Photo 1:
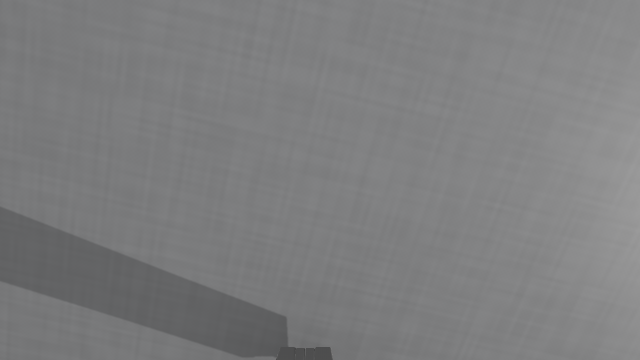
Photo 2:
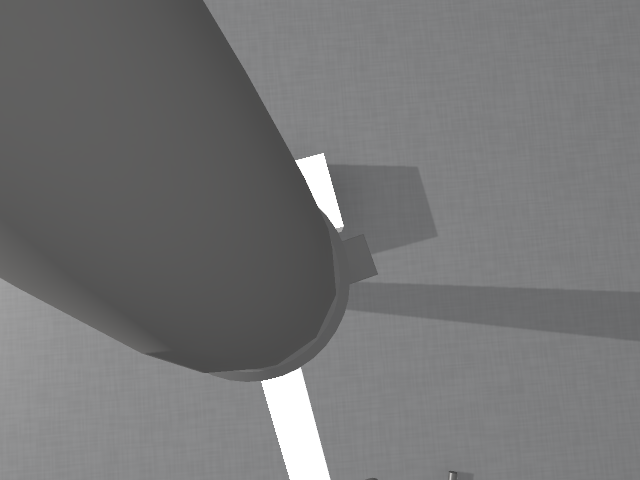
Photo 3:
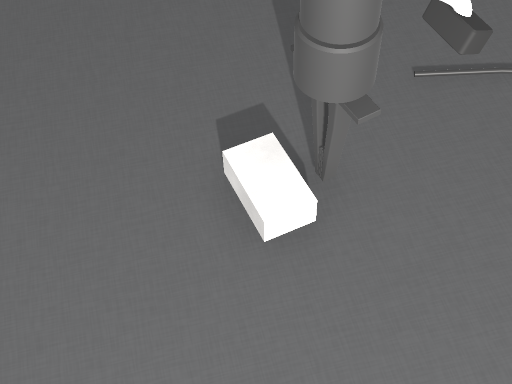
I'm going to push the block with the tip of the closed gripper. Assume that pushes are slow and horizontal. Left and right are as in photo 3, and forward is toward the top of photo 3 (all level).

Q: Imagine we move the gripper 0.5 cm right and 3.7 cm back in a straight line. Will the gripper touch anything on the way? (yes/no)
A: no
